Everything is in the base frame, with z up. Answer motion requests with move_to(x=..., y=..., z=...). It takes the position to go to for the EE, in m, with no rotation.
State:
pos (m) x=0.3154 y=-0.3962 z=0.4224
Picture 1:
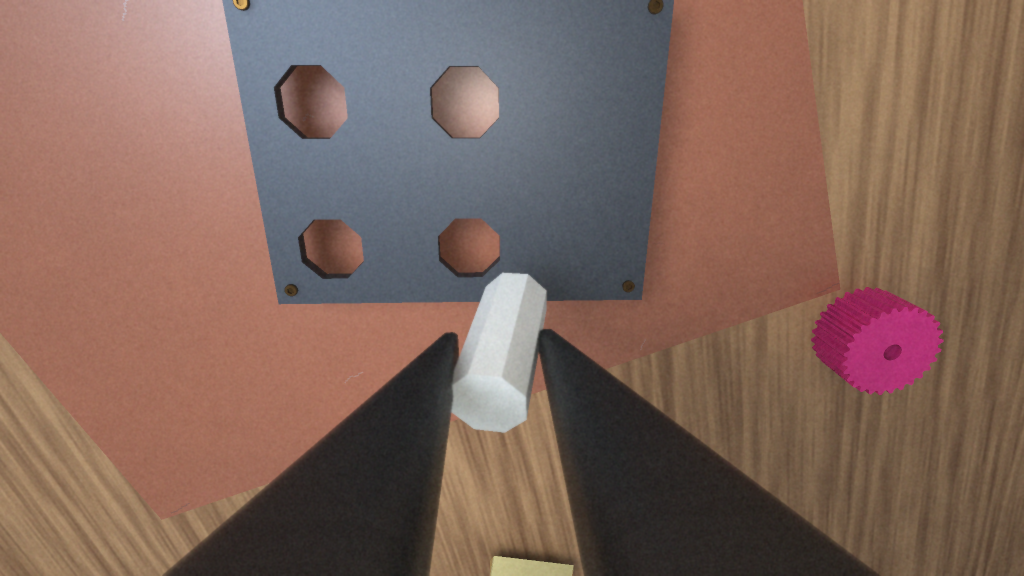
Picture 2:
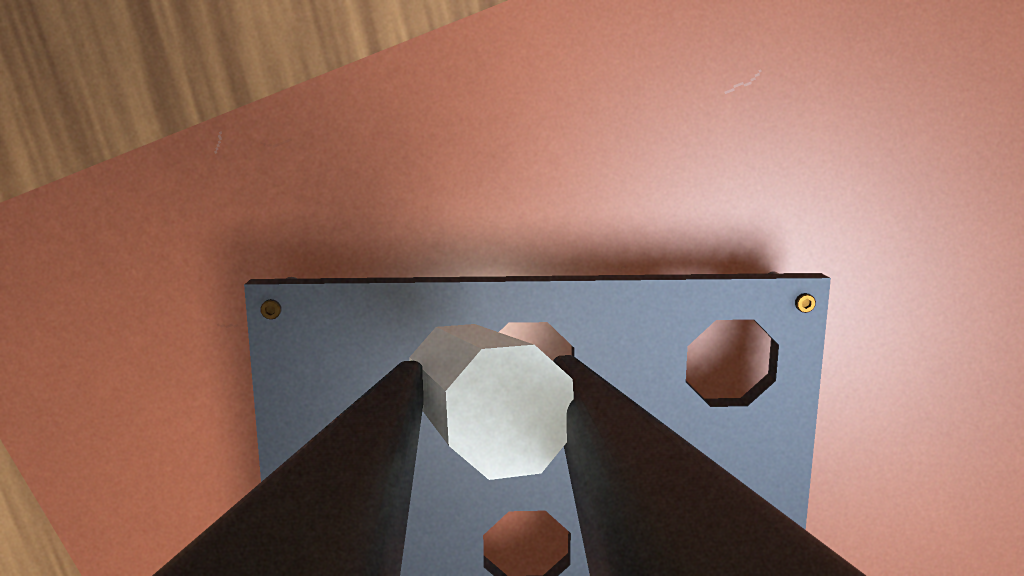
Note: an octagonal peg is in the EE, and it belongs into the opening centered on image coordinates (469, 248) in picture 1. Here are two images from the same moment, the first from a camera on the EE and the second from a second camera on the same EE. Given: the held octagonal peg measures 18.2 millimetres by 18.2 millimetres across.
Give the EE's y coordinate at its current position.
-0.3962
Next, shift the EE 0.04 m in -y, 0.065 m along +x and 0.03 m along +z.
move_to(x=0.3804, y=-0.4362, z=0.4524)
